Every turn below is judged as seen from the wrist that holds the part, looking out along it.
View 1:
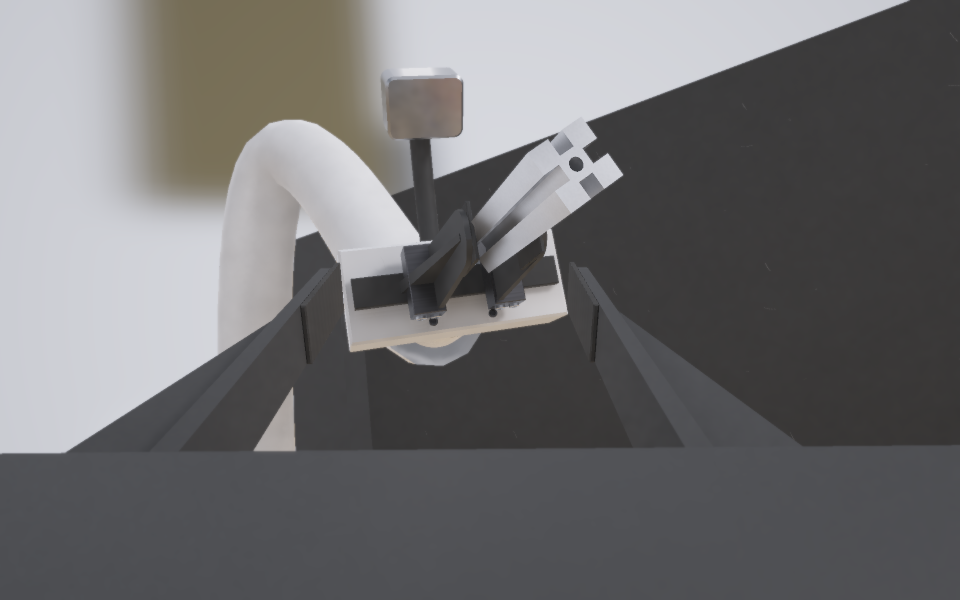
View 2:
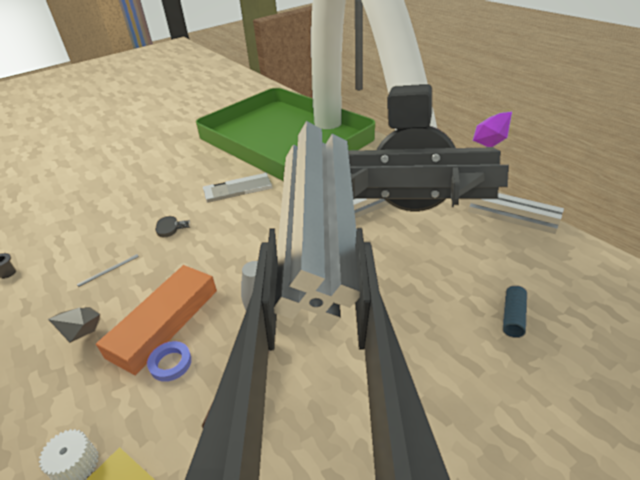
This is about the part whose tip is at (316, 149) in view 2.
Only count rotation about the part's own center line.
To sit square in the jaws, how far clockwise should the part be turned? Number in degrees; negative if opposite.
-28
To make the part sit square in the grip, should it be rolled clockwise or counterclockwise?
Counterclockwise
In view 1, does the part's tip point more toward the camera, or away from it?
Toward
